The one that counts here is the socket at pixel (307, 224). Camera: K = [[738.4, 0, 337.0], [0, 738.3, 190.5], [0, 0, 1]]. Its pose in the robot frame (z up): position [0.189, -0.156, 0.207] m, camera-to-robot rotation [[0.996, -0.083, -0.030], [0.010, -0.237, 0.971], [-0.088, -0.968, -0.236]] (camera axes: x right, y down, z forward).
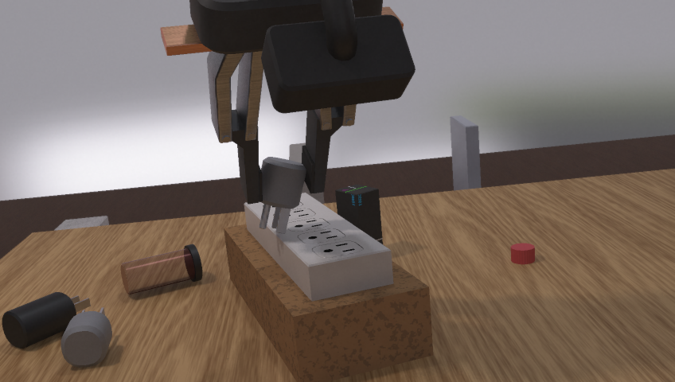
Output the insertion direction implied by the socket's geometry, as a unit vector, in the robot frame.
[0.00, 0.00, -1.00]
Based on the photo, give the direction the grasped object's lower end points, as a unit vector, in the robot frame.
[-0.30, -0.11, -0.95]
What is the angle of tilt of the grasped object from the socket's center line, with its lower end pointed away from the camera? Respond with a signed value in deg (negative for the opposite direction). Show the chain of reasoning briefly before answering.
If it were straight, the grasped object would be seen about 74° from end-on
It's seen about 79° from end-on
Its back end leans 79 - 74 = 5° farther from the camera, so its lower end points closer to the camera
Final answer: -5
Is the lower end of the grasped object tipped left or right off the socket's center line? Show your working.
Lower end at [270, 229]
30 mm back along its center line: [280, 185]
If it were straight, that would be at [265, 185]
The difference has a component of 14.3 px right
At about 1.53 px/mm, that's 14.3 / 1.53 = 9.3 mm
Its back end leans asin(9.3 / 30) = 18° that way, so its lower end points left
Final answer: left
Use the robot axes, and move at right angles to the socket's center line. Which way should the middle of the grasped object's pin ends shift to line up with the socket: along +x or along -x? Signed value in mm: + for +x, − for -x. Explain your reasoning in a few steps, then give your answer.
Move right ≈ 24.7 mm, along [0.99, 0.10, 0.00]
Move farther from the camera ≈ 17.5 mm, along [-0.10, 0.99, 0.00]
x: 24.7 × 0.99 + 17.5 × -0.1 = 22.7 mm
Final answer: 22.7
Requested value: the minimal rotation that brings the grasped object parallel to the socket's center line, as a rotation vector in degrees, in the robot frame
[7, -18, 0]
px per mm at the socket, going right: 1.4
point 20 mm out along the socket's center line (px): [304, 196]
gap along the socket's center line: 4.3 mm
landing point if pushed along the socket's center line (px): [271, 235]
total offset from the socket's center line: 30.3 mm
